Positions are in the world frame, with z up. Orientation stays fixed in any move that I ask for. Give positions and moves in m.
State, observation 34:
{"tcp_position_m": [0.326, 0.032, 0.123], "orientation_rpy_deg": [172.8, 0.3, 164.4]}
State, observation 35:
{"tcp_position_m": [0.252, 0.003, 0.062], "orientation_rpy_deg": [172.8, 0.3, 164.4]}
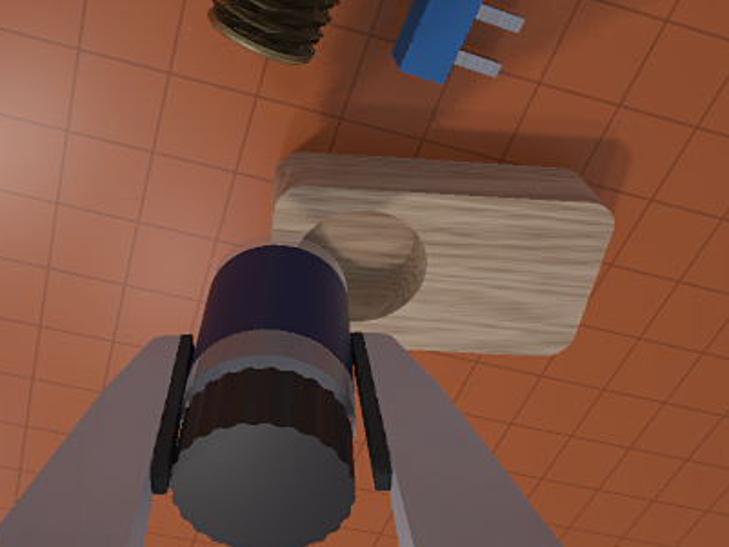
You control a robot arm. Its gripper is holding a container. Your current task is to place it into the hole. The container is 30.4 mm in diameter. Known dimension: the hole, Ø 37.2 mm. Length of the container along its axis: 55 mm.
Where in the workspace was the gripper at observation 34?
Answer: [0.326, 0.032, 0.123]

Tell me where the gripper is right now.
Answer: [0.252, 0.003, 0.062]
